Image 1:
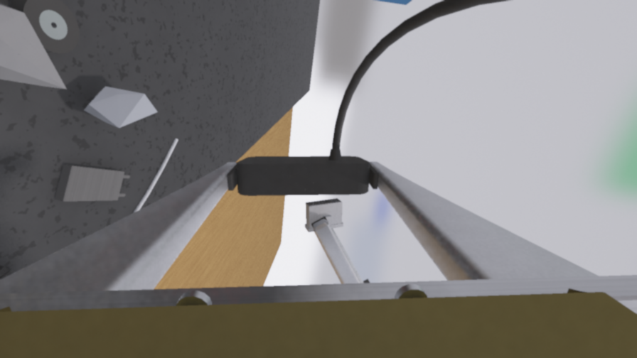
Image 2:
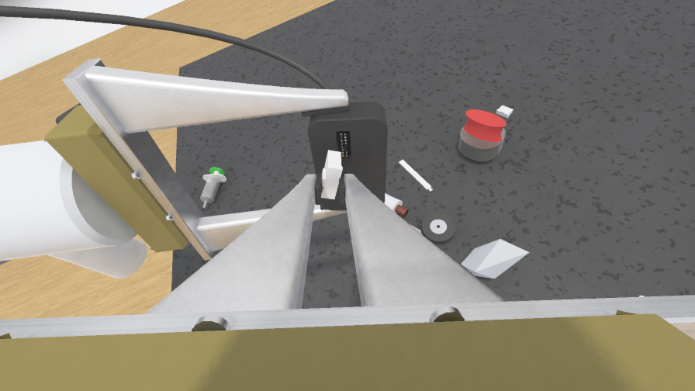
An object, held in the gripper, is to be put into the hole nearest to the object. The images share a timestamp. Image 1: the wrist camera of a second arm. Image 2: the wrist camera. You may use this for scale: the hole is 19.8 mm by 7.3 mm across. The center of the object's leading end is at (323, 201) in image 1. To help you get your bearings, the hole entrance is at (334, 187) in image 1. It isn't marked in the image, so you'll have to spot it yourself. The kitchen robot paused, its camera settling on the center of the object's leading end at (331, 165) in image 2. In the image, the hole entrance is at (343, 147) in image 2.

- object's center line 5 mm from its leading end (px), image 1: (323, 210)
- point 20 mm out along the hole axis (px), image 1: (334, 221)
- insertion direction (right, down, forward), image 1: [0.00, -0.98, -0.18]
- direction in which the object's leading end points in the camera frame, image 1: [-0.01, -0.97, -0.26]
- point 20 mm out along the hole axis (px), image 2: (342, 172)
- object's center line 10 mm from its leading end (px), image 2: (331, 177)
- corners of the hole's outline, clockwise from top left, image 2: (335, 131), (349, 130), (351, 161), (338, 161)
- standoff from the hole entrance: 6.2 mm
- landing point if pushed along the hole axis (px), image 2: (331, 157)
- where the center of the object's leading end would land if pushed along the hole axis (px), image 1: (323, 190)
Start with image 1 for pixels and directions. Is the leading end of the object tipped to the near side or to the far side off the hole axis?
near side
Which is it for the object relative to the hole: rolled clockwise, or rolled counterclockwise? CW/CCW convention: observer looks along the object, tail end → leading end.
clockwise
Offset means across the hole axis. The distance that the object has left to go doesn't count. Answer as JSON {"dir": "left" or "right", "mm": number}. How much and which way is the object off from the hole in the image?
{"dir": "left", "mm": 6.0}
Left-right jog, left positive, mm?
-6.0 mm
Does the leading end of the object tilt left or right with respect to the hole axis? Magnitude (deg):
1° left
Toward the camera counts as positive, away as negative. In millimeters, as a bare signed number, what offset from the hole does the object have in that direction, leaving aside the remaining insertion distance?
7.8
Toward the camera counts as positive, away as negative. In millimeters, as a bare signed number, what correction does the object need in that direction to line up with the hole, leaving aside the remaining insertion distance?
-7.8
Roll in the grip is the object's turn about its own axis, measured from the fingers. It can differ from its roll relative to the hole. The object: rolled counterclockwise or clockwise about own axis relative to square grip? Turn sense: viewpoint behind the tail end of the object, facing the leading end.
clockwise
